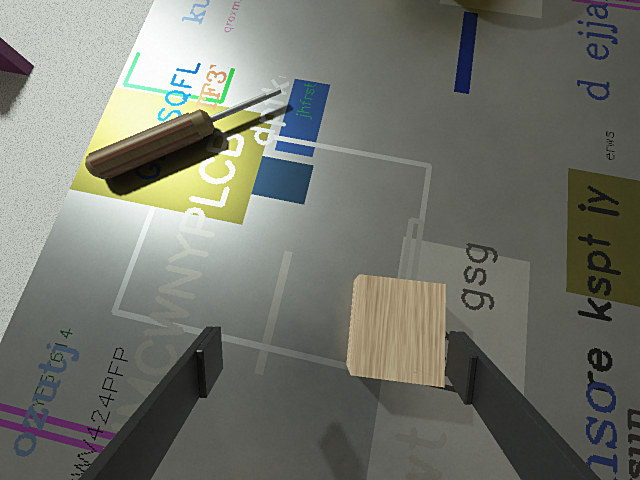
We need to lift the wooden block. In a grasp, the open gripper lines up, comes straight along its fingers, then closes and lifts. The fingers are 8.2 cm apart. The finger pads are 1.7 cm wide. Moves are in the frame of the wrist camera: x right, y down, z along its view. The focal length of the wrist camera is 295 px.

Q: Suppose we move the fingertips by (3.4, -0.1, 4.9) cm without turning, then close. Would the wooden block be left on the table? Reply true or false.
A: false
